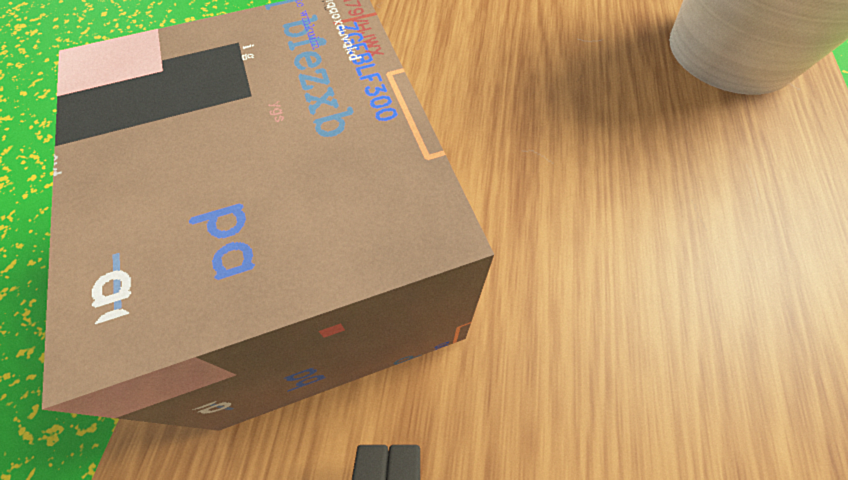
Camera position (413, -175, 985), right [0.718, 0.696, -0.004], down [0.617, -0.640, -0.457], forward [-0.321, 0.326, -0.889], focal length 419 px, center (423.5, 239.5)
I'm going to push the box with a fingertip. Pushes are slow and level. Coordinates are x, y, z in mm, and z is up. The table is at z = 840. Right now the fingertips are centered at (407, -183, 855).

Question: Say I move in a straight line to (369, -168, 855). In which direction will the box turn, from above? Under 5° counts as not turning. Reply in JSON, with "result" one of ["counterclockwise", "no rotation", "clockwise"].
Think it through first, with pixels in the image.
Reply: The push goes from (389, 463) to (339, 330).
In the image, it goes mostly up.
The center of mass is at (288, 213). Projected to the push's height, it's at (304, 242).
The push's line passes through the center of mass.
Pushing up, through the center of mass, slides it with almost no turn.
Answer: {"result": "no rotation"}
